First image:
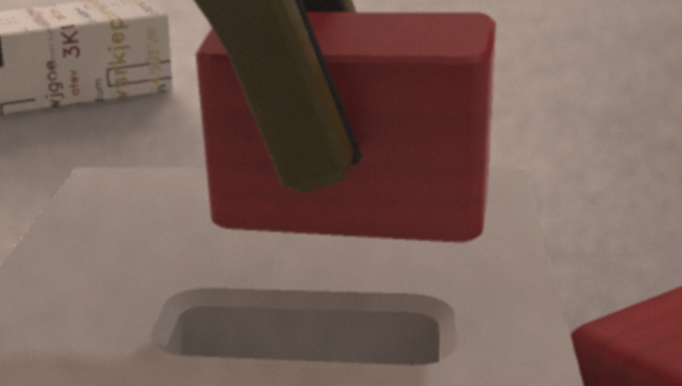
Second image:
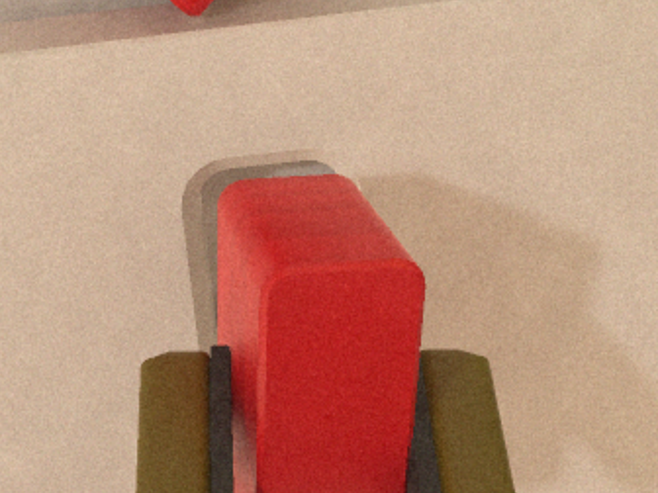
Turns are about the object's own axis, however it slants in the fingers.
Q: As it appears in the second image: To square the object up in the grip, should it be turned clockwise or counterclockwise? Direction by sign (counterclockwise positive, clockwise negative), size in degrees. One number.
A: 0
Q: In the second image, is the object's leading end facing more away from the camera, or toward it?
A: Away
